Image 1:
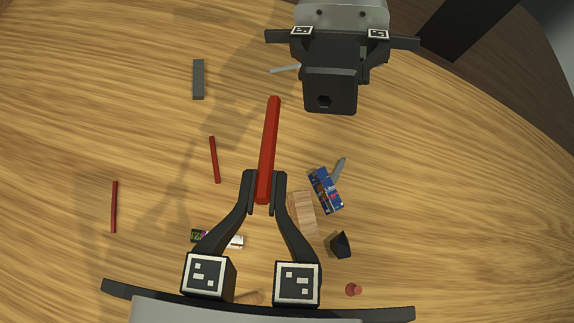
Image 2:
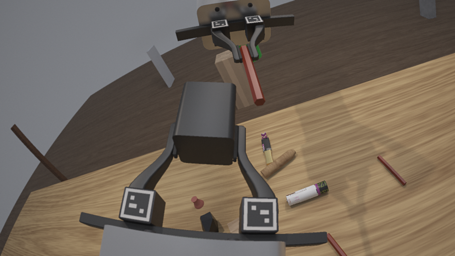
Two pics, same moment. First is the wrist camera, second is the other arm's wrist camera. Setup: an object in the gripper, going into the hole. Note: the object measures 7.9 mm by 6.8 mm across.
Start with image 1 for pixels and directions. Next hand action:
Tilt the object's tail end 10 deg left, pivoting on its tip. Turn it 7 deg counterclockwise, as seen from its tail end. Move the object 27.9 mm right and 8.8 mm toward the camera. Then push it straight in.
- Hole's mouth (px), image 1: x=324, y=101
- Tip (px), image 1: x=274, y=99
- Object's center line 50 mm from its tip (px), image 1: x=265, y=168
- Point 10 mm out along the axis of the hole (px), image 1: x=321, y=112
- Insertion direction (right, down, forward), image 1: [0.22, -0.74, 0.63]
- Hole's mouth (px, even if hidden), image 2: x=216, y=102
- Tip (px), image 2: x=259, y=102
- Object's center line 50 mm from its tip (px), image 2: x=247, y=59
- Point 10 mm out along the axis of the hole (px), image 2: x=217, y=91
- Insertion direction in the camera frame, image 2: [-0.05, 0.83, -0.56]
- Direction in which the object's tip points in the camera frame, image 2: [0.11, 0.78, -0.62]
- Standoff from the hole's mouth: 1.8 mm
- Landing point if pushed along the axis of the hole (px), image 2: x=259, y=104
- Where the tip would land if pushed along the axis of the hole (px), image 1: x=275, y=98
